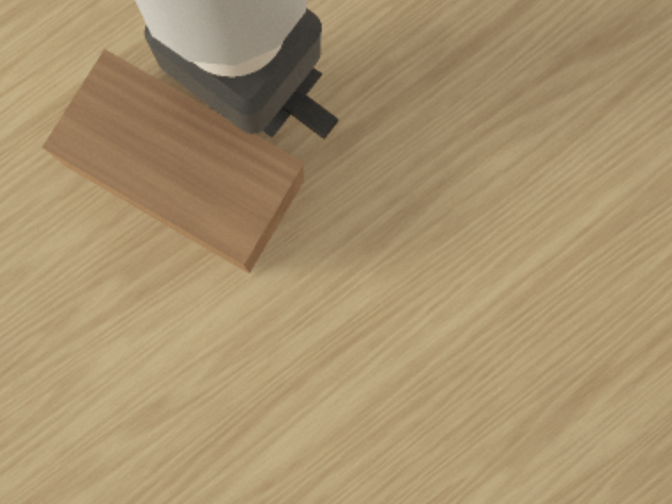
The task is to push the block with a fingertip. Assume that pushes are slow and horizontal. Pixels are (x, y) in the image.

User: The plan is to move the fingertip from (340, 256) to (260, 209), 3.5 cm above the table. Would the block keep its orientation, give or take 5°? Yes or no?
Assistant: Yes
